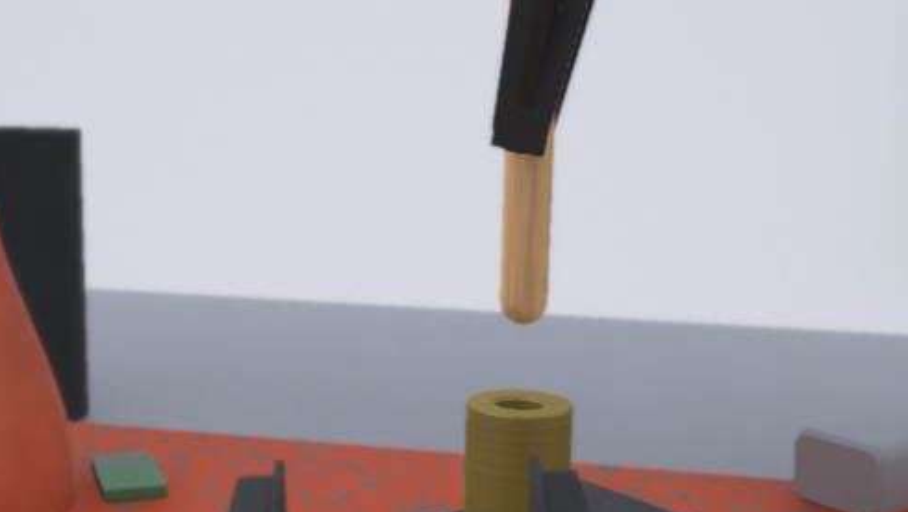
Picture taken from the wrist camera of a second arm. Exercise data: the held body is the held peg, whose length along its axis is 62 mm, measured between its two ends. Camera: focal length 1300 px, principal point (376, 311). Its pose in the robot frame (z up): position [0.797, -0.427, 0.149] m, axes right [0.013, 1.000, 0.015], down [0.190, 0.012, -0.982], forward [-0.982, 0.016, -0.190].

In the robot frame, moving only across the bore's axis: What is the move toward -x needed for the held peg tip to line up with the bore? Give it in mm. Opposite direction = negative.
0.0

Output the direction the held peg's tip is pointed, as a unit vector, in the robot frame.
[0.00, 0.00, -1.00]

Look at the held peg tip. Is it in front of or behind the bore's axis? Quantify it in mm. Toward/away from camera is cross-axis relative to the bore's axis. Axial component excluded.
0.0 mm

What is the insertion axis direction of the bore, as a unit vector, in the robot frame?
[0.00, 0.00, -1.00]

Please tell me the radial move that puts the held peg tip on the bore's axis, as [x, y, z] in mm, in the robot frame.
[0.0, 0.0, 0.0]

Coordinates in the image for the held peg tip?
(522, 323)

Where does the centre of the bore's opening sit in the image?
(519, 402)

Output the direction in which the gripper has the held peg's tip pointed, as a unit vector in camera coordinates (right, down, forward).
[-0.01, 0.98, 0.19]

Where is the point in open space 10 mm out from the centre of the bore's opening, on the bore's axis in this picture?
(521, 351)

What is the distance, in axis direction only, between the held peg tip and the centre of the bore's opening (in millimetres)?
15.3 mm

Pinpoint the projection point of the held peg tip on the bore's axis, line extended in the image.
(522, 323)

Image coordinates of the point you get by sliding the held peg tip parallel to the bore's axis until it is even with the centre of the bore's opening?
(519, 402)
